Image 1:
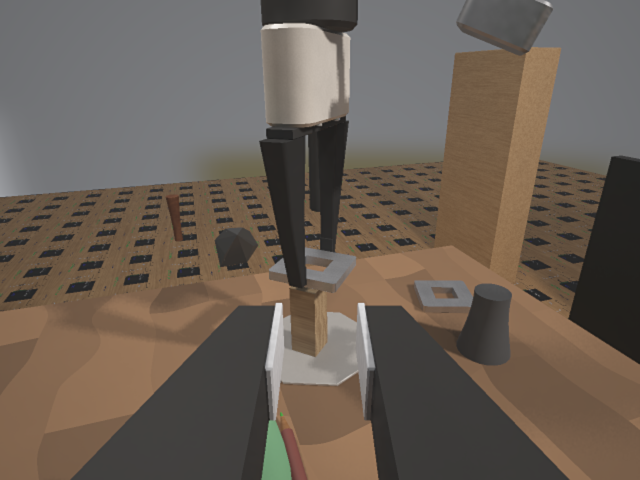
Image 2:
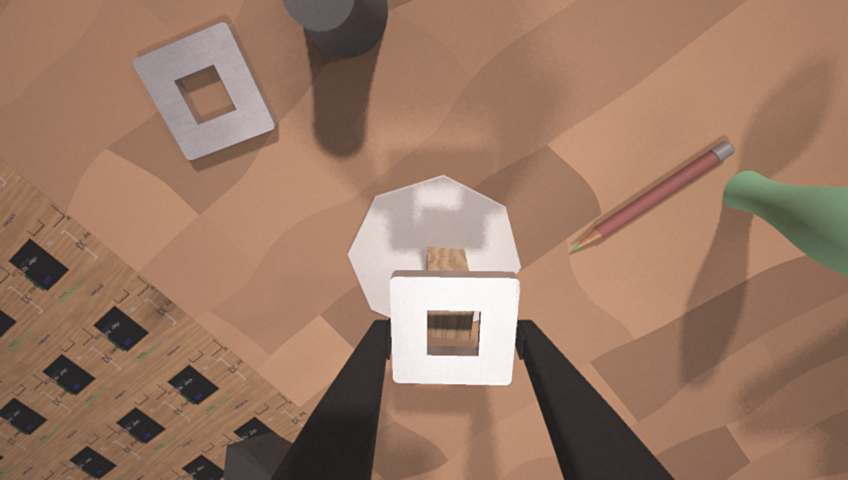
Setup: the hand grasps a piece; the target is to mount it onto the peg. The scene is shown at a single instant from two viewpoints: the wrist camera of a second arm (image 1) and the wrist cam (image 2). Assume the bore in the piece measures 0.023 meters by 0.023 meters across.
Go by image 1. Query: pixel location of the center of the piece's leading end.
(314, 271)
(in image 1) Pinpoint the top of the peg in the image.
(308, 284)
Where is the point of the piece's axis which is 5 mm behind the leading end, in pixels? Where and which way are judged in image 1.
(314, 265)
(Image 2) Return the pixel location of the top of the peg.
(449, 318)
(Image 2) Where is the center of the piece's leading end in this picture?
(452, 324)
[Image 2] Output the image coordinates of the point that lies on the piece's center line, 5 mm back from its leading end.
(453, 330)
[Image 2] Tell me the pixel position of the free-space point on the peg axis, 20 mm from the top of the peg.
(452, 344)
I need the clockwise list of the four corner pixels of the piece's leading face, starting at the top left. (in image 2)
(391, 269), (517, 271), (508, 374), (394, 372)
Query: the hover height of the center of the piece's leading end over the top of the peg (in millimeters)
12.6 mm
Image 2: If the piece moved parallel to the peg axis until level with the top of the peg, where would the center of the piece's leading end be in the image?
(450, 309)
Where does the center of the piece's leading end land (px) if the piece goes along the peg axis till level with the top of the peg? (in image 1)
(314, 286)
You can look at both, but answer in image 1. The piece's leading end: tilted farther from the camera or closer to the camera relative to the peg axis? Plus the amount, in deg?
closer, 1.1 degrees
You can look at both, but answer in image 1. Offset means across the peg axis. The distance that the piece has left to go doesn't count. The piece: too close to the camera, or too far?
Too close
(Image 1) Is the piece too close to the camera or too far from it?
Too close
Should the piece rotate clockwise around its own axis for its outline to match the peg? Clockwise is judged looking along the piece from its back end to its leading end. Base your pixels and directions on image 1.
yes
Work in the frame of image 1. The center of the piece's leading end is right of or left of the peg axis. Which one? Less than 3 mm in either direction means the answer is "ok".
right
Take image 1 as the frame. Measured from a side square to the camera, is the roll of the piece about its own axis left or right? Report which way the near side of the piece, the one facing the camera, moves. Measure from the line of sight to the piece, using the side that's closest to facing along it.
left
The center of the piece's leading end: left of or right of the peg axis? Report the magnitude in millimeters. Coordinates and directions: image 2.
right, 1.0 mm
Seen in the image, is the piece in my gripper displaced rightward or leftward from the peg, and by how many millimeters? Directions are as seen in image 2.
Rightward, 1.0 mm
